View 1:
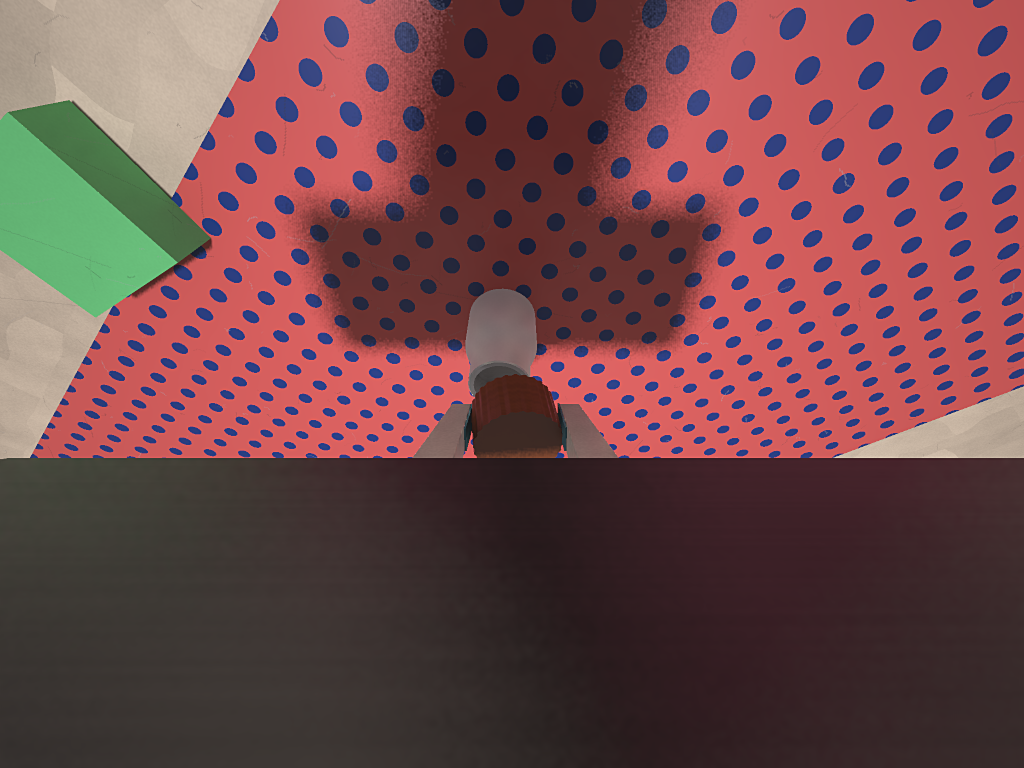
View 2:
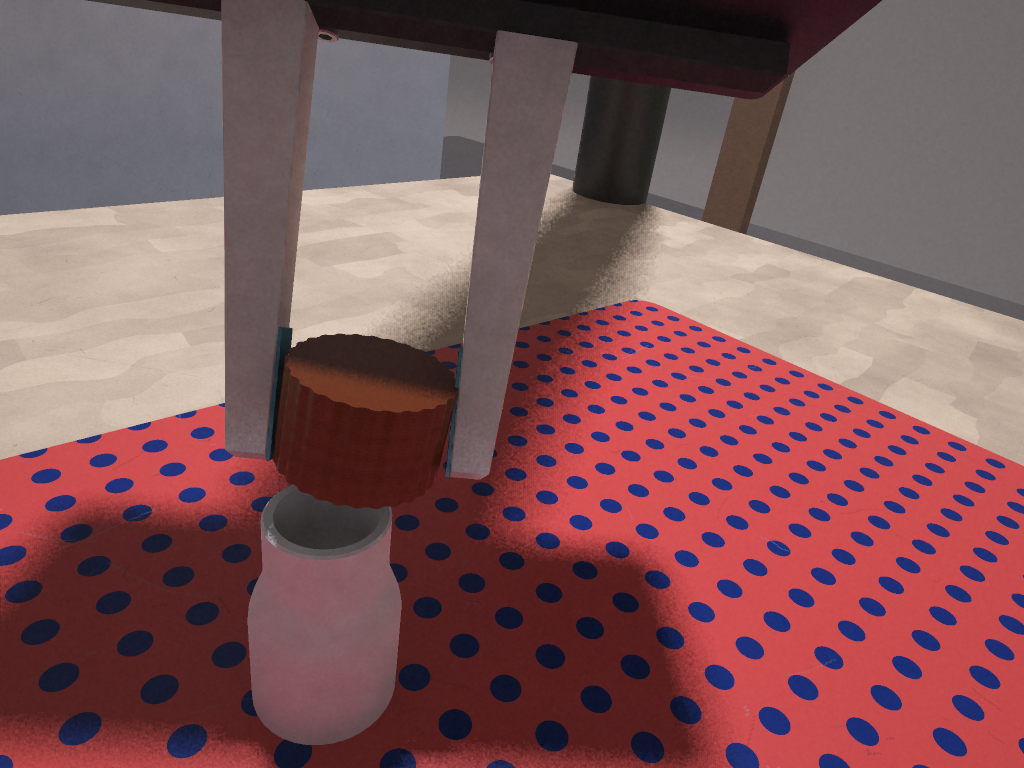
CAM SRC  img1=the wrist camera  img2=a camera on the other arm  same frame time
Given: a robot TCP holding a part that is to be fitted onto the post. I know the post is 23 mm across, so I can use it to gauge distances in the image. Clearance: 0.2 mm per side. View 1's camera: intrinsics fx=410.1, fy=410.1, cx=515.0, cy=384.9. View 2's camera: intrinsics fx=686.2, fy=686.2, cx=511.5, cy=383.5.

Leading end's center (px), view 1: (512, 407)
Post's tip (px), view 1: (499, 385)
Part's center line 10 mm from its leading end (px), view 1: (515, 427)
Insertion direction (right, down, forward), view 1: [0.00, -0.67, 0.74]
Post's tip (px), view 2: (328, 513)
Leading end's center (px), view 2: (357, 459)
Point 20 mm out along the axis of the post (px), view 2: (329, 419)
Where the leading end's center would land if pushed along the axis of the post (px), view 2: (355, 512)
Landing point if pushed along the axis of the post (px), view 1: (512, 383)
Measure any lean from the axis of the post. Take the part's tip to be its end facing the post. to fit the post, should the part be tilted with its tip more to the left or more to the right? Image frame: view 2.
right
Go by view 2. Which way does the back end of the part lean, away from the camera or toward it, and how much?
Away from the camera, 2 degrees.
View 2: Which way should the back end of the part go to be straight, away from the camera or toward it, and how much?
Toward the camera, 2 degrees.
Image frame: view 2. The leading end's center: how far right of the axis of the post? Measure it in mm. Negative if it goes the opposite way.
4.9
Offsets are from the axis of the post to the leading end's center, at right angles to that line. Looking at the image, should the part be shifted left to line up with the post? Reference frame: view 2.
Yes
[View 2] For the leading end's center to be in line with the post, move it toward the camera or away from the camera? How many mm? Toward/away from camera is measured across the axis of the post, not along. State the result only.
0.2 mm toward
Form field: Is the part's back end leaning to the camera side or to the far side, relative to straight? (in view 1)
The back end leans 4° to the camera side.
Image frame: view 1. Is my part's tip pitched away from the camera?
Yes.
